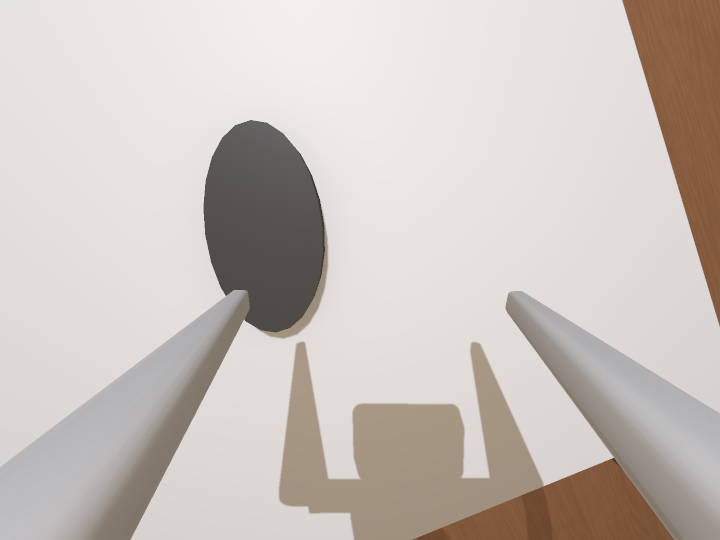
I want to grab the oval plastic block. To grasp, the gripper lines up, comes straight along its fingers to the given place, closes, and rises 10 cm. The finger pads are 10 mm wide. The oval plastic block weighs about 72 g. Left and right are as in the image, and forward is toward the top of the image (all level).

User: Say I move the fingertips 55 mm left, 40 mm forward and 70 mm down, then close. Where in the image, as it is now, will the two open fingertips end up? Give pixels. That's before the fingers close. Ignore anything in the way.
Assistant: (182, 201) and (359, 203)

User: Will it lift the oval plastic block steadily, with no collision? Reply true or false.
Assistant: true

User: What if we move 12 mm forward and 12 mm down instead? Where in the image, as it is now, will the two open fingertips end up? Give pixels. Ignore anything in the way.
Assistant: (256, 264) and (496, 266)

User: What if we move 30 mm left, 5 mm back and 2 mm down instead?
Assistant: (172, 311) and (427, 312)
